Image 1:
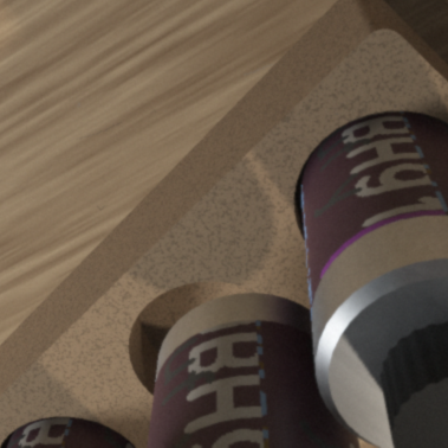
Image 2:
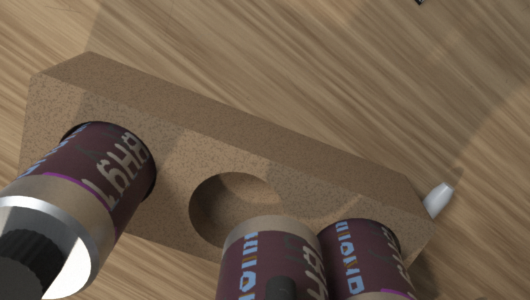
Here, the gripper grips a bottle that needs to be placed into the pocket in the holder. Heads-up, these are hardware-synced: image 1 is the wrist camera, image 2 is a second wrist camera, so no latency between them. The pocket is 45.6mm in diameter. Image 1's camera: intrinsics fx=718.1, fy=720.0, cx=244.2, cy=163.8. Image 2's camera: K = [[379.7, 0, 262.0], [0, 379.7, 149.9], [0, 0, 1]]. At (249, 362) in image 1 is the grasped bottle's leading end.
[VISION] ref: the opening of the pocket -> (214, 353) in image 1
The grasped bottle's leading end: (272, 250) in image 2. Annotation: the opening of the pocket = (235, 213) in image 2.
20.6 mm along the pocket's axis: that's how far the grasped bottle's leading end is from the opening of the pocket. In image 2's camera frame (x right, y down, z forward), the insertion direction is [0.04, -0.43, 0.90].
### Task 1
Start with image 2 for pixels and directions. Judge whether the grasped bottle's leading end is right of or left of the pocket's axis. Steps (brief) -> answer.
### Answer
Leading end at (272, 250), pocket at (235, 213)
Gap along the axis ≈ 20.6 mm
Pushed straight in, it lands at (272, 221)
Its miss has a component of 37.4 px right
Scale that way ≈ 2.1 px/mm
Offset = 37.4 / 2.1 = 17.8 mm
Answer: Right
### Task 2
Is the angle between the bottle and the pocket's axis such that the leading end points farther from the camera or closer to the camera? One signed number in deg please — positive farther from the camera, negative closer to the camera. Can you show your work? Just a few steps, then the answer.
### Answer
If it were straight, the bottle would be seen about 40° from end-on
It's seen about 44° from end-on
Its rear end leans 44 - 40 = 4° farther from the camera, so its leading end points closer to the camera
Answer: -4
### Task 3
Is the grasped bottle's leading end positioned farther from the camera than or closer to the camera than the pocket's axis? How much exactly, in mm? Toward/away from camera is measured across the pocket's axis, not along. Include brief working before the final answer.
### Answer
Image 2: leading end at (272, 250), pocket at (235, 213)
Image 1: leading end at (249, 362), pocket at (214, 353)
Let g be the gap along the axis, d the offset away from image 2's camera, and s the offset to the right in image 2
s ≈ 17.8 mm
In image 2 it looks 12.7 mm out along the axis: 0.58 g + 0.81 d - 0.07 s = 12.7
In image 1 it looks 8.2 mm across the axis (right is positive): 0.94 d + 0.34 s = 8.2
Solving: g = 20.9 mm, d = 2.3 mm
Answer: 2.3 mm farther
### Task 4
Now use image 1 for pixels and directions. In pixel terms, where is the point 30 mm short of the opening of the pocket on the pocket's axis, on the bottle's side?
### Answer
(204, 441)
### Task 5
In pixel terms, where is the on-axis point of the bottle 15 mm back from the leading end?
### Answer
(251, 411)
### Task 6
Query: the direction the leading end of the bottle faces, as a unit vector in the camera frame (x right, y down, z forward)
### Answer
[-0.03, -0.43, 0.90]
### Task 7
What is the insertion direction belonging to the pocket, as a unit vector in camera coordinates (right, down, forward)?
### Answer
[0.03, -0.43, 0.90]
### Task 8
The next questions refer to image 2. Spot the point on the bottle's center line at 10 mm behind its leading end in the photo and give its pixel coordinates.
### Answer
(271, 267)
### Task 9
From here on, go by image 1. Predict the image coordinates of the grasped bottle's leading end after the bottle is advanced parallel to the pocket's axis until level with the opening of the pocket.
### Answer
(251, 307)
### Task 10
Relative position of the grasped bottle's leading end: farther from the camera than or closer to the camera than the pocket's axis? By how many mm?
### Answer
15.7 mm closer
